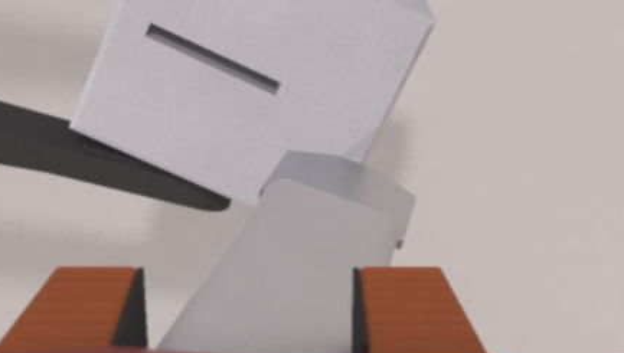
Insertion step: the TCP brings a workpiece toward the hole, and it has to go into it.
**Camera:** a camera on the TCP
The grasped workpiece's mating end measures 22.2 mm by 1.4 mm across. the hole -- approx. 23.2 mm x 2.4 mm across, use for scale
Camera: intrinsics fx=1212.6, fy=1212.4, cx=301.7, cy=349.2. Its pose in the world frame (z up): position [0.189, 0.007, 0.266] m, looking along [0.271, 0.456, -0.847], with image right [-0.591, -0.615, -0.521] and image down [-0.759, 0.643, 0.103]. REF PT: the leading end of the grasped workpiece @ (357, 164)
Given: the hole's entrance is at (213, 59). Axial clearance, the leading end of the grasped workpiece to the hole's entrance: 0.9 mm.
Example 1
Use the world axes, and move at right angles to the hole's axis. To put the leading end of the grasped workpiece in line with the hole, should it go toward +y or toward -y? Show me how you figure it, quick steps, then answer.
Move to the right ≈ -23.7 mm, along [-0.60, -0.62, -0.51]
Move toward the bottom of the picture ≈ -17.3 mm, along [-0.56, 0.78, -0.28]
y: -23.7 × -0.62 + -17.3 × 0.78 = 1.2 mm
Answer: +y

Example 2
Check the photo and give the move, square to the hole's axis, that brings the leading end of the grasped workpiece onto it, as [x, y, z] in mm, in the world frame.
[23.9, 1.2, 16.9]

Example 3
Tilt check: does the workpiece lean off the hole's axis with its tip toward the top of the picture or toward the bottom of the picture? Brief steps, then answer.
Tip at (357, 164)
50 mm back along its center line: (308, 265)
If it were straight, that would be at (368, 278)
The difference has a component of 11.8 px toward the top of the picture
At about 7.06 px/mm, that's 11.8 / 7.06 = 1.7 mm
Its back end leans asin(1.7 / 50) = 2° that way, so its tip points toward the bottom of the picture
Answer: down

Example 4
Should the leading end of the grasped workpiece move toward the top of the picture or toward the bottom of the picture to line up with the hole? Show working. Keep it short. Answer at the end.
Tip at (357, 164), hole at (213, 59)
Gap along the axis ≈ 0.9 mm
Pushed straight in, it lands at (357, 162)
Its miss has a component of 102.7 px toward the bottom of the picture
Scale that way ≈ 5.93 px/mm
Offset = 102.7 / 5.93 = 17.3 mm
Answer: up

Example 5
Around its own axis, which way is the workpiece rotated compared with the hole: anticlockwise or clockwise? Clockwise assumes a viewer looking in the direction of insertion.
anticlockwise

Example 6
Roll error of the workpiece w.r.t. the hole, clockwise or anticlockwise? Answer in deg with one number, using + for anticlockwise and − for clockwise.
+7

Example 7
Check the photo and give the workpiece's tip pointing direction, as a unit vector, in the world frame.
[0.45, 0.05, -0.89]

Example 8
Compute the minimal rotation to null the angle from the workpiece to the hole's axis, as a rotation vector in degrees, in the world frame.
[4, -8, 2]

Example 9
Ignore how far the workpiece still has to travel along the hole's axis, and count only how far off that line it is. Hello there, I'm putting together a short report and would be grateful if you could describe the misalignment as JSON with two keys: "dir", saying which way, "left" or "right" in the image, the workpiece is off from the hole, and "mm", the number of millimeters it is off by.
{"dir": "right", "mm": 23.7}

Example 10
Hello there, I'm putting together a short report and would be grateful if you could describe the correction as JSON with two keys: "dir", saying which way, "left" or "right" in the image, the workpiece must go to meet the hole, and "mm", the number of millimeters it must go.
{"dir": "left", "mm": 23.7}
